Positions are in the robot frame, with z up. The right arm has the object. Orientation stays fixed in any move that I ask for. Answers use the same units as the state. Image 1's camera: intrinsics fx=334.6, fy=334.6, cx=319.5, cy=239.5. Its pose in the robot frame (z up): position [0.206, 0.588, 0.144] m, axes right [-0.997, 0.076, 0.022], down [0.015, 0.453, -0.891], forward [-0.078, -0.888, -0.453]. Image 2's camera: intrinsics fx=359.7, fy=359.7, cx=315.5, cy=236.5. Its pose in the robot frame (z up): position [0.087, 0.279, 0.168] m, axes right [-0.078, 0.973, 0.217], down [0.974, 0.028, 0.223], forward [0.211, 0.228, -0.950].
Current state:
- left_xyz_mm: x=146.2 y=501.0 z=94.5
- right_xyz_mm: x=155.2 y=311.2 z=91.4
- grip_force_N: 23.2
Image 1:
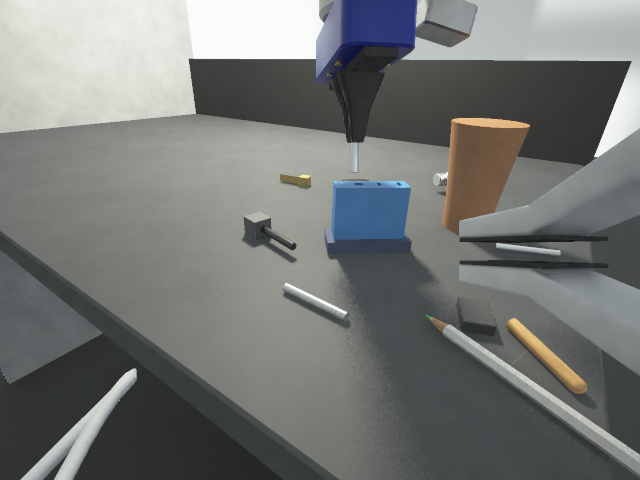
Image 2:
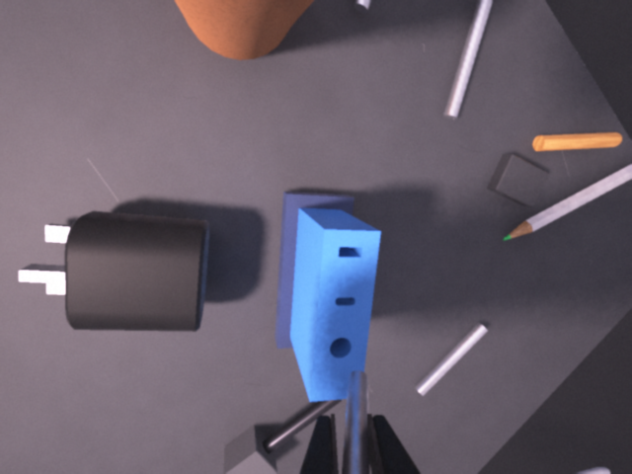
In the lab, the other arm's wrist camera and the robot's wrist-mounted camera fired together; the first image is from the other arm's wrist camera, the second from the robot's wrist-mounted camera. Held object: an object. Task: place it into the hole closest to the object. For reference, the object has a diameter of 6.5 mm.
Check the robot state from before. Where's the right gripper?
x=155.2 y=311.2 z=91.4
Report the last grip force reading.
23.2 N
